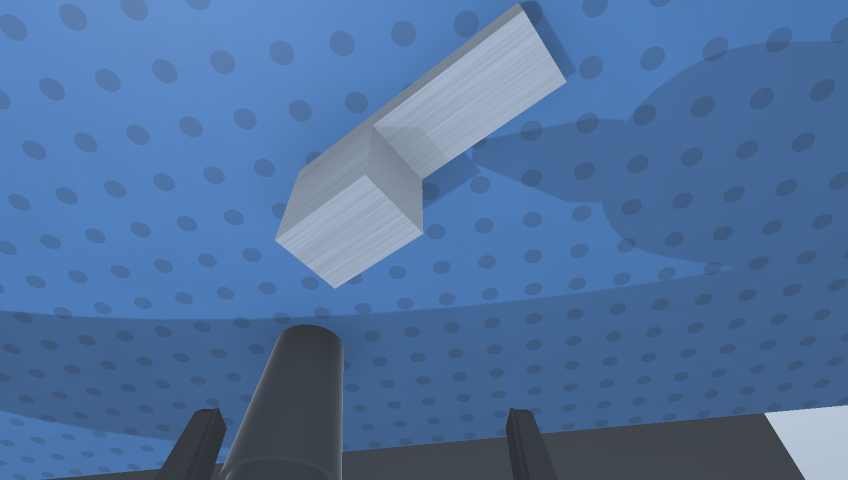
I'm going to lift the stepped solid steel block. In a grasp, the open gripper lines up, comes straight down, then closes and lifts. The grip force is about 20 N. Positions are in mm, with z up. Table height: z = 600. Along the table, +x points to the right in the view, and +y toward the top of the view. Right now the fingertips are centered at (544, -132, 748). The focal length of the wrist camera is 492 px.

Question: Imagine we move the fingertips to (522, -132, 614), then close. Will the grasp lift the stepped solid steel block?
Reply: No.

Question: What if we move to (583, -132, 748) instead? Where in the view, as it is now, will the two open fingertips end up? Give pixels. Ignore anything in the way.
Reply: (385, 412) and (665, 413)

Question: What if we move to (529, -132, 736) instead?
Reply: (181, 377) and (446, 378)
